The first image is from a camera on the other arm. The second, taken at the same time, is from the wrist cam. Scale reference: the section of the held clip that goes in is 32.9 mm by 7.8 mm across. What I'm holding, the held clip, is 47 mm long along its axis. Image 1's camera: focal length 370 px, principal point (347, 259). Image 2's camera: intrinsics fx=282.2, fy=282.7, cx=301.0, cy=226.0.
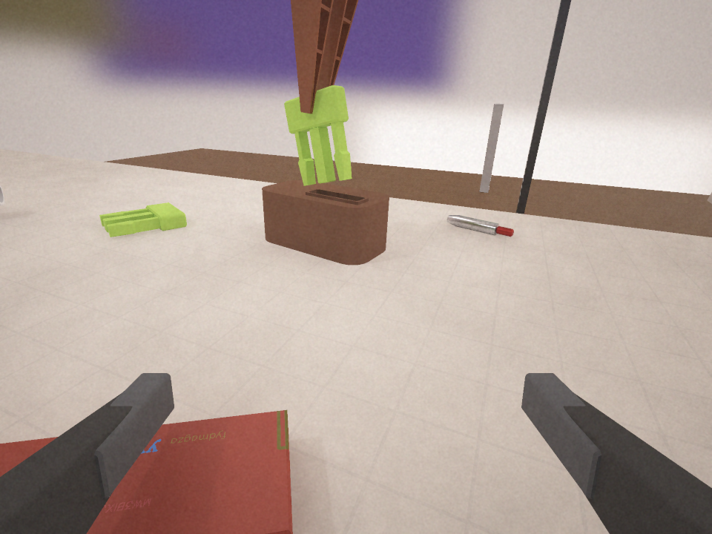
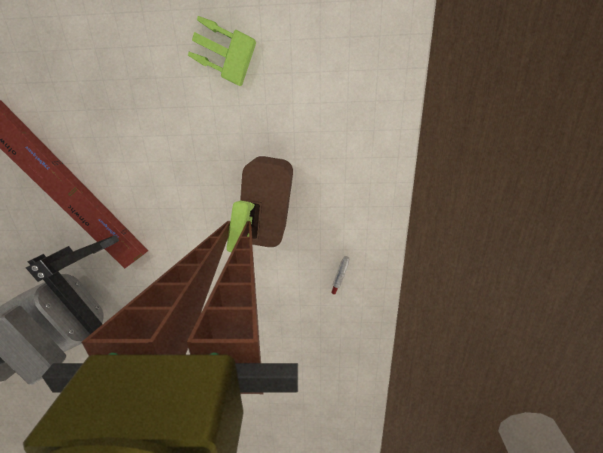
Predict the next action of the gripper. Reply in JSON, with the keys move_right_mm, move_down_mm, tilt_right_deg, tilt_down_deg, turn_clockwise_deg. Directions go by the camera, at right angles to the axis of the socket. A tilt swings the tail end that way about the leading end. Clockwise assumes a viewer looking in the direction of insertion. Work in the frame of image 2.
{"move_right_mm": 3.3, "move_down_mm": 4.2, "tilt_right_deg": -5, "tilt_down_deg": 13, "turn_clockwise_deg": -2}

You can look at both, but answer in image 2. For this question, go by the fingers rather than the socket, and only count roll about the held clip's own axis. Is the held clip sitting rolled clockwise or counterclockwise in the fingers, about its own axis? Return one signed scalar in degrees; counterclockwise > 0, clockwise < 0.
-10

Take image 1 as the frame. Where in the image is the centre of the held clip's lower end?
(327, 182)

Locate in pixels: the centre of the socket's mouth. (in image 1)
(336, 194)

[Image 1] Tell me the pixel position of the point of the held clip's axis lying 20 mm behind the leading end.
(321, 145)

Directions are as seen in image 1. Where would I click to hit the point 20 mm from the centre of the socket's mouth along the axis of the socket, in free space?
(336, 159)

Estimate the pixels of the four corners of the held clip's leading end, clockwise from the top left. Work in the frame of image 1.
(303, 185), (312, 184), (352, 178), (343, 180)

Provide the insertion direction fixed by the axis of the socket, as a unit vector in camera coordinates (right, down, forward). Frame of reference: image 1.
[-0.02, 0.92, 0.40]

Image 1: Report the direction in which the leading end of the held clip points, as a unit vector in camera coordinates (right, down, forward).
[0.15, 0.96, 0.23]

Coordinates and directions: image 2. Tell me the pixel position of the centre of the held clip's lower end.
(247, 219)

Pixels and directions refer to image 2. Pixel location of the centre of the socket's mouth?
(253, 221)

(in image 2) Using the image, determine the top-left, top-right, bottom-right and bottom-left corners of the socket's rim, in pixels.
(249, 202), (260, 204), (256, 239), (246, 237)

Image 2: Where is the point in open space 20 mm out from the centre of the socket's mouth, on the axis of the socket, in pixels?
(248, 230)

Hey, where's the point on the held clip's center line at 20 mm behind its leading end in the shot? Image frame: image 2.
(243, 223)

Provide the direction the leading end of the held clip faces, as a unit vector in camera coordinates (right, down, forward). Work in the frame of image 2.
[-0.03, -0.15, 0.99]

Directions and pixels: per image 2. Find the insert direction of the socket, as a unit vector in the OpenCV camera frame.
[0.05, -0.38, 0.92]

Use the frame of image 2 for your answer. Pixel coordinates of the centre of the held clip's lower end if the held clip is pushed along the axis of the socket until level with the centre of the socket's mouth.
(249, 216)

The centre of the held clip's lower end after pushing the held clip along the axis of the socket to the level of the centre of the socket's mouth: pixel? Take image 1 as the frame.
(327, 195)

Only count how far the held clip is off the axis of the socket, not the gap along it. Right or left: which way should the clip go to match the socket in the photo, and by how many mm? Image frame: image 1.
Right, 5 mm

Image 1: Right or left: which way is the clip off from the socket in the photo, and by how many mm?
Left, 5 mm

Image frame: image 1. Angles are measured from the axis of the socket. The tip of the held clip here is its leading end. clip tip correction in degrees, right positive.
-10
